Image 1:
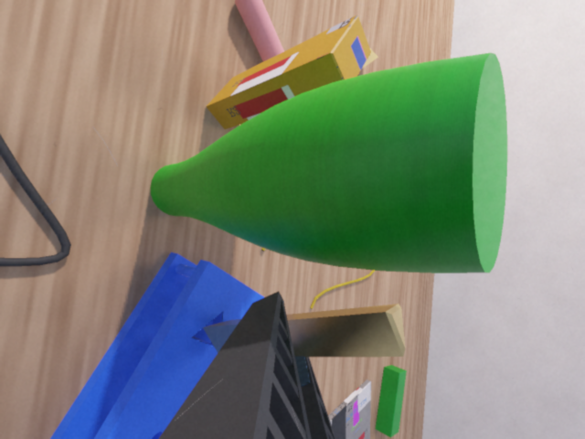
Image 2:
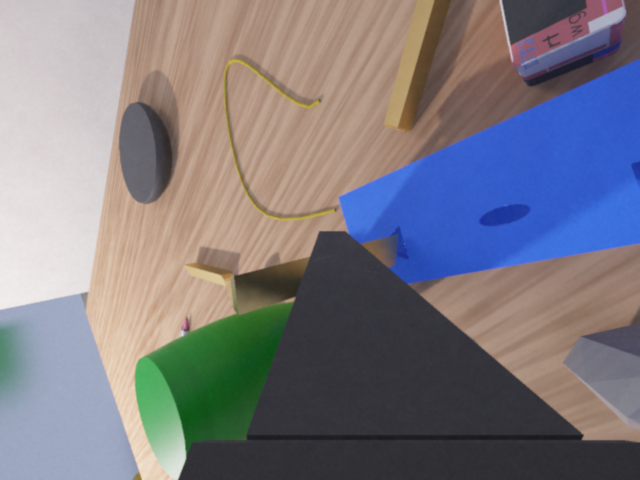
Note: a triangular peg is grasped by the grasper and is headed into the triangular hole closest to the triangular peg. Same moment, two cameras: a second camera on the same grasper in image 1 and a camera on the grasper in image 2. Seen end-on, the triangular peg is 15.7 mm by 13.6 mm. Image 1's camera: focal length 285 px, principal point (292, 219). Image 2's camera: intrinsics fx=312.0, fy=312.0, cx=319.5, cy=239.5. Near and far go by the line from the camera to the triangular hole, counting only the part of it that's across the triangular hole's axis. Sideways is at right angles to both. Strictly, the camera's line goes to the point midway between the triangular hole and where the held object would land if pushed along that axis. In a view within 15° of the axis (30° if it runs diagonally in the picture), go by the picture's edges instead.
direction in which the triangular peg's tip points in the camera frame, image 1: [-0.83, 0.24, 0.50]
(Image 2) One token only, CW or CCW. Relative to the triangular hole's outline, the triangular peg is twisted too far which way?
CW
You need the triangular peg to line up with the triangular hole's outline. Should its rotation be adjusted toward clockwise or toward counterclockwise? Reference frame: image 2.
It should be adjusted toward counterclockwise.
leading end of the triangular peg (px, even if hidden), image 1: (216, 334)
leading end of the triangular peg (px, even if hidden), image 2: (391, 246)
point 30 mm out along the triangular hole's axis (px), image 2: (359, 255)
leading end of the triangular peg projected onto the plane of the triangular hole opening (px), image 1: (212, 332)
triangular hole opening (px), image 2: (395, 245)
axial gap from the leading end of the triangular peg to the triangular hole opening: 3 mm
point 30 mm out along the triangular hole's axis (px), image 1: (258, 357)
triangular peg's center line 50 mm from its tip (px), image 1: (321, 328)
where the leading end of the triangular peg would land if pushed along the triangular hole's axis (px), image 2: (395, 245)
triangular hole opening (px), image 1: (212, 332)
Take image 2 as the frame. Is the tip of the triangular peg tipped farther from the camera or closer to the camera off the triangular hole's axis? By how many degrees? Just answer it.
closer, 20°
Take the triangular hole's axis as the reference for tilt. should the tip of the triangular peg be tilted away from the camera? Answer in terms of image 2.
yes
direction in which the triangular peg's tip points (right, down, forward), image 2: [0.86, -0.20, 0.47]
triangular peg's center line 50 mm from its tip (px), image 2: (295, 272)
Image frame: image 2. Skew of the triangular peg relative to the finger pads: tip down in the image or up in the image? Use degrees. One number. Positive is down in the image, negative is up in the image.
0
